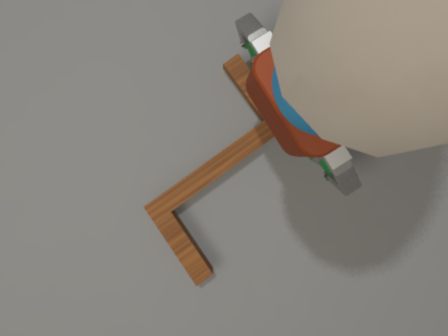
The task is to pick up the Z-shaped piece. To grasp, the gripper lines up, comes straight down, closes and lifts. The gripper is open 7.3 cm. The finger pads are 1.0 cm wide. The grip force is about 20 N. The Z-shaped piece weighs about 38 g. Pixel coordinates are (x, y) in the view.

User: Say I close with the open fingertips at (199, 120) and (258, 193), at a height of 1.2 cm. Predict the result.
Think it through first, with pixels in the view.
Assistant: Way in: clear.
The fingers overlap it by 0.6 cm from their tips.
Width at the pads: 1.4 cm
Once gripped, the pads press on it head-on.
Weight: about 38 g
Center of mass: (218, 164), 1.0 cm horizontally from the middle of where it's gripped
The pads can hold that.
Answer: It's held firmly, and lifts cleanly.
